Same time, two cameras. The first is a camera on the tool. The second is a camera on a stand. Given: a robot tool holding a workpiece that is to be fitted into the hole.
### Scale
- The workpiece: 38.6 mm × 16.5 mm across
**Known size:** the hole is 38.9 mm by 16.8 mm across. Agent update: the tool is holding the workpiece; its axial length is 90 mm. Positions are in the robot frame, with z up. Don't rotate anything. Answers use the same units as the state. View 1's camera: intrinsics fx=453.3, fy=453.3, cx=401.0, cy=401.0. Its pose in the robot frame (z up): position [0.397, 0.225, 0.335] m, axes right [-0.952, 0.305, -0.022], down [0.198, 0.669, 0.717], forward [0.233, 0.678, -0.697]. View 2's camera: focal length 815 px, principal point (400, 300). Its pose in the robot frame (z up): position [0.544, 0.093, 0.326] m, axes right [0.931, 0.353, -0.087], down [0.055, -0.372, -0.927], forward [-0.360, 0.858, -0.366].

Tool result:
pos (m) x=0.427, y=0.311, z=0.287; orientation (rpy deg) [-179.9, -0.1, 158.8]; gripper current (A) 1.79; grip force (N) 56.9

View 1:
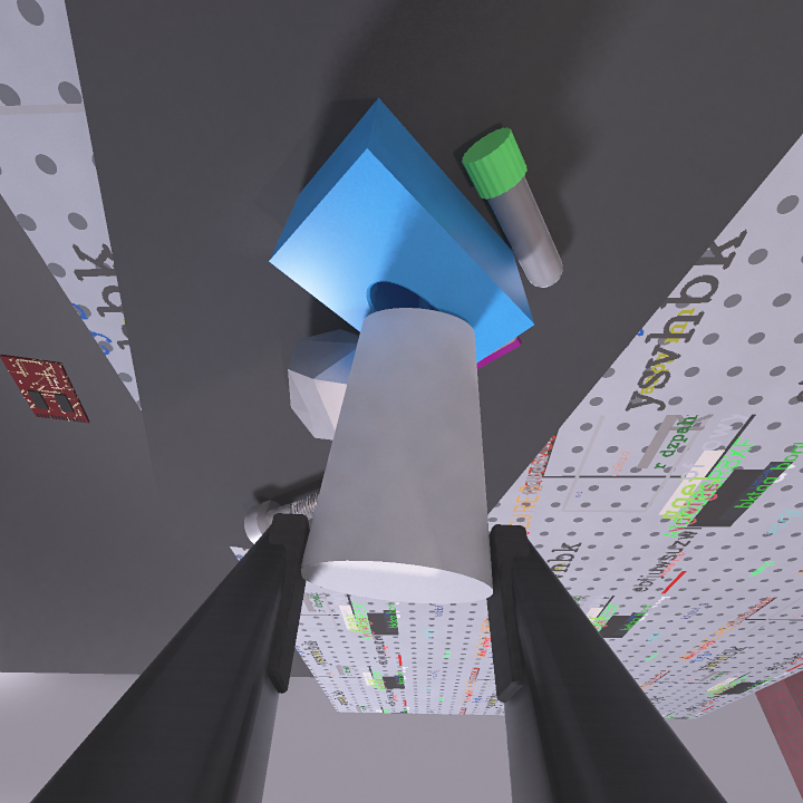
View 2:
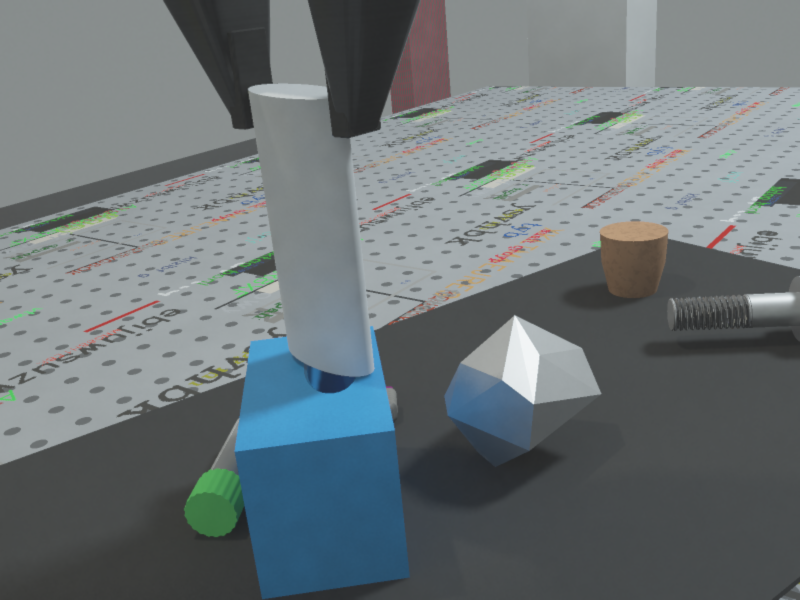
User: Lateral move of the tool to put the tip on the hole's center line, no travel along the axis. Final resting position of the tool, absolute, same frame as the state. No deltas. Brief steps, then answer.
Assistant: Now at x=0.427, y=0.311, z=0.287
Move by x=0.001, y=-0.002, z=0.000
x: 0.427 + 0.001 = 0.428
y: 0.311 - 0.002 = 0.309
z: 0.287 + 0.000 = 0.287
So: x=0.428, y=0.309, z=0.287
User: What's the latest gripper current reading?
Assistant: 1.79 A
